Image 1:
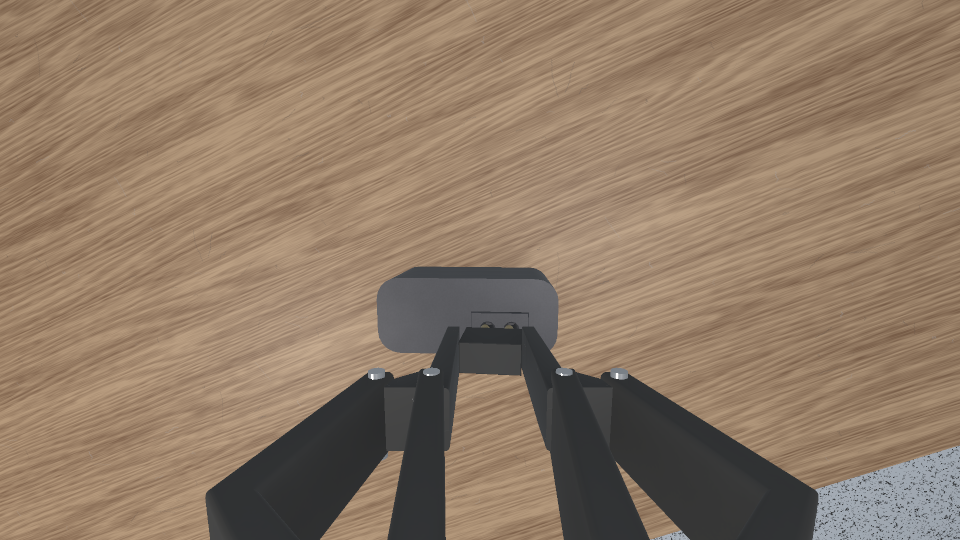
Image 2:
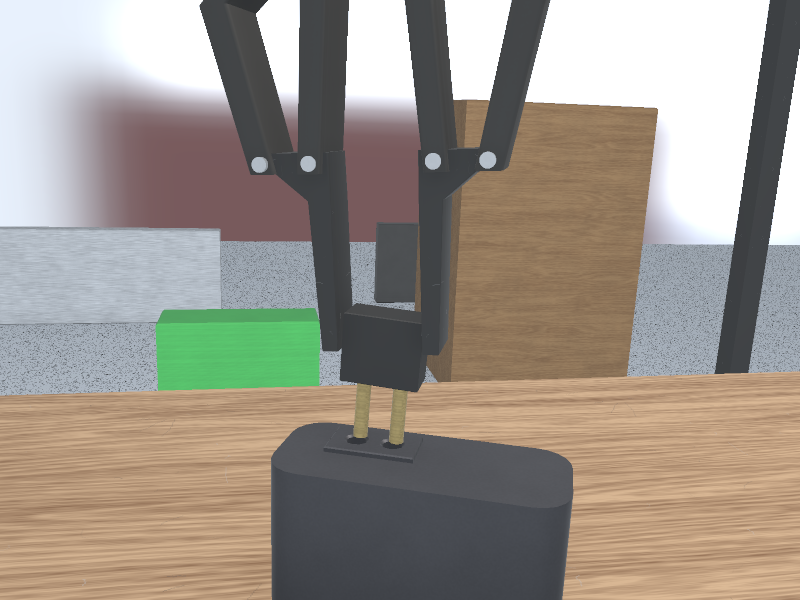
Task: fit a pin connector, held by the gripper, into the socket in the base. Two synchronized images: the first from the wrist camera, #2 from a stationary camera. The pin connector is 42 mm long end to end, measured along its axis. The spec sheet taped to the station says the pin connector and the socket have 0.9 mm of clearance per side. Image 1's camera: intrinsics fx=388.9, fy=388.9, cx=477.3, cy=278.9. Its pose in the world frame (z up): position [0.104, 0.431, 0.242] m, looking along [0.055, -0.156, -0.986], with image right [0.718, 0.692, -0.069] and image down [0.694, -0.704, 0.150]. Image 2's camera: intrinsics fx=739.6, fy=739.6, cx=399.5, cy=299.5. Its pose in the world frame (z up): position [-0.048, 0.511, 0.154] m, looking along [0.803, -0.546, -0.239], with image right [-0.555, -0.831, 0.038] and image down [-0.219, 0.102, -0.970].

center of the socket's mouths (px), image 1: (499, 329)
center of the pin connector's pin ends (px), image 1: (496, 329)
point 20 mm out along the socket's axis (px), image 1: (498, 341)
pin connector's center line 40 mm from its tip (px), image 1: (490, 356)
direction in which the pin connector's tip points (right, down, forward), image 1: [0.11, -0.15, 0.98]
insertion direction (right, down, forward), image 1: [0.07, -0.15, 0.99]
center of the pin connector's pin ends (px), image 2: (378, 438)
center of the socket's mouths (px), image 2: (374, 441)
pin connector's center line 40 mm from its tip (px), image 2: (387, 320)
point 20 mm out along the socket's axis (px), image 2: (376, 383)
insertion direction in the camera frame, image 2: [-0.04, 0.97, 0.24]
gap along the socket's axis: 0.1 cm
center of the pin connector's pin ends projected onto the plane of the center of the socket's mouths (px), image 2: (377, 442)
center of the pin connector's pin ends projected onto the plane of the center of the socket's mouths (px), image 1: (497, 328)
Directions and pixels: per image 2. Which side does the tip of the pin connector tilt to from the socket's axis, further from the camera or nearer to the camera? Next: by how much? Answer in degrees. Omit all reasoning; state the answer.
further, 1°
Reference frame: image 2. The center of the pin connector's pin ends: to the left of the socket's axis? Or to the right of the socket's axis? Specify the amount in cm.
right, 0.1 cm
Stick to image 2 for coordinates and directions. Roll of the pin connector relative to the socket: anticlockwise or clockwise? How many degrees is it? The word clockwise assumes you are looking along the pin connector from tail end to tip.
0°
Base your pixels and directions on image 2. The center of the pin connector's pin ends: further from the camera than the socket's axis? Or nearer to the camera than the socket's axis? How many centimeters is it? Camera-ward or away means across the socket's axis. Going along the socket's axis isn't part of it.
nearer, 0.1 cm
